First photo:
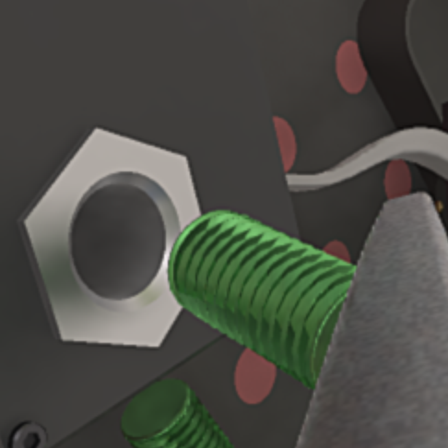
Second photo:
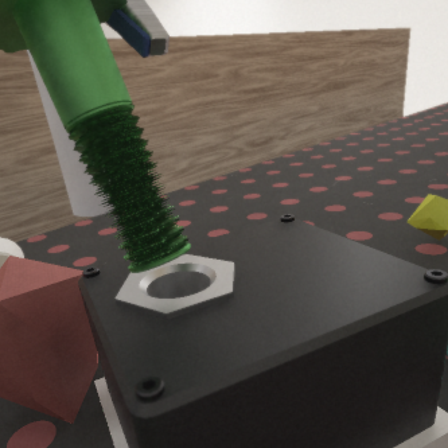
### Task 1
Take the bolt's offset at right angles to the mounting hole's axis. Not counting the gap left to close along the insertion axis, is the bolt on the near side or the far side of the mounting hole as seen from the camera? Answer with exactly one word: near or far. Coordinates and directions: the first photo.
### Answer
far
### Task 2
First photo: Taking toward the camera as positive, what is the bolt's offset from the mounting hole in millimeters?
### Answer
-10 mm
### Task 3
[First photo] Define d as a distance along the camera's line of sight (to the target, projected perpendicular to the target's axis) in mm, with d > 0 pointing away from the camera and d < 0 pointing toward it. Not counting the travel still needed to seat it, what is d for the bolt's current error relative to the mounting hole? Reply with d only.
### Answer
10
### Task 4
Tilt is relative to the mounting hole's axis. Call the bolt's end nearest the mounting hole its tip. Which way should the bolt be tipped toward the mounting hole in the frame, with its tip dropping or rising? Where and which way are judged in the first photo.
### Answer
dropping
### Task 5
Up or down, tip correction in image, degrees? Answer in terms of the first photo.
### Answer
Down 15°
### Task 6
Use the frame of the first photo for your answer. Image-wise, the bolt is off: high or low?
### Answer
Low
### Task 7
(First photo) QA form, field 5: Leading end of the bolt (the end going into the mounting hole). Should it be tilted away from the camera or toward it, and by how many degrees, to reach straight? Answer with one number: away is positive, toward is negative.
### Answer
-12°
